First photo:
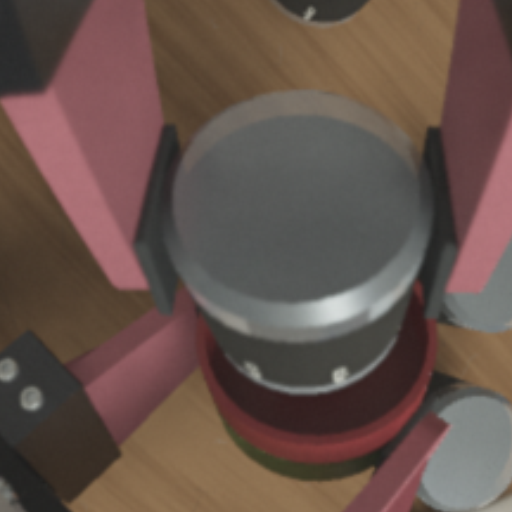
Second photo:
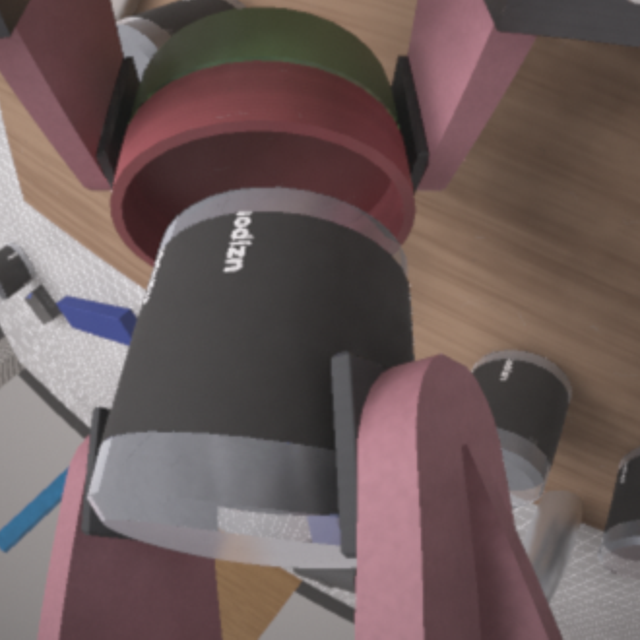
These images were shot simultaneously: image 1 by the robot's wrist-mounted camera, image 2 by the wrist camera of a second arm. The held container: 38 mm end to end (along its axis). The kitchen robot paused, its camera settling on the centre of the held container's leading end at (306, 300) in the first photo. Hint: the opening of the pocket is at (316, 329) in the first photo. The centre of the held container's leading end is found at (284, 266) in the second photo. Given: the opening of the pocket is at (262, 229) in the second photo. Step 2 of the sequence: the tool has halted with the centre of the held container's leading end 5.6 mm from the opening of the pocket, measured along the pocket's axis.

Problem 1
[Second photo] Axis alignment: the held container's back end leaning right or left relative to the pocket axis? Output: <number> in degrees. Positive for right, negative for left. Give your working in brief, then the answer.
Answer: Leading end at (284, 266)
30 mm back along its center line: (257, 482)
If it were straight, that would be at (288, 490)
The difference has a component of 30.4 px left
At about 9.11 px/mm, that's 30.4 / 9.11 = 3.3 mm
Its back end leans asin(3.3 / 30) = 6° that way, so its leading end points right
So: -6

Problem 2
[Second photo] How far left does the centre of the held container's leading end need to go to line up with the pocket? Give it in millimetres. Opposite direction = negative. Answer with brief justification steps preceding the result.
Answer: Leading end at (284, 266), pocket at (262, 229)
Gap along the axis ≈ 5.6 mm
Pushed straight in, it lands at (284, 232)
Its miss has a component of 21.5 px right
Scale that way ≈ 7.02 px/mm
Offset = 21.5 / 7.02 = 3.1 mm
So: 3.1

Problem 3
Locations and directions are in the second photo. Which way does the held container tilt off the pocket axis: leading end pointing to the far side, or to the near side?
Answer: Far side

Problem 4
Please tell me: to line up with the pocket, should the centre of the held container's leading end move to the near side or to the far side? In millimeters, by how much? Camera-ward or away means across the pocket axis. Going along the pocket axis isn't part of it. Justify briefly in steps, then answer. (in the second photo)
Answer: The second photo: leading end at (284, 266), pocket at (262, 229)
The first photo: leading end at (306, 300), pocket at (316, 329)
Let g be the gap along the axis, d the offset away from the second photo's camera, and s the offset to the right in the second photo
s ≈ 3.1 mm
In the second photo it looks 5.1 mm out along the axis: 0.84 g + 0.54 d - 0.01 s = 5.1
In the first photo it looks -1.8 mm across the axis (right is positive): 0.66 d - 0.75 s = -1.8
Solving: g = 5.6 mm, d = 0.8 mm
So: 0.8 mm to the near side

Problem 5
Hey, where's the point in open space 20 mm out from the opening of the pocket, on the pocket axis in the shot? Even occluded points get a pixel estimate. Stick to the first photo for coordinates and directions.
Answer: (316, 265)

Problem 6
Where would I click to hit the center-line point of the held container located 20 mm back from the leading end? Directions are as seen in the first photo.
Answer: (301, 251)

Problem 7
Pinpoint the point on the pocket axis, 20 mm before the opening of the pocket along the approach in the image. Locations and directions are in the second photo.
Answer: (261, 364)

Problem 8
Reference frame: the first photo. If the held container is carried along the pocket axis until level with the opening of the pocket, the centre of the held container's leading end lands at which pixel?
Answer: (306, 317)

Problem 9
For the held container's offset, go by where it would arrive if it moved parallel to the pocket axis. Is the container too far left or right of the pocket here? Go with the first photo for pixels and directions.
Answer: left

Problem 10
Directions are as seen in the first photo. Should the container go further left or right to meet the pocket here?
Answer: right
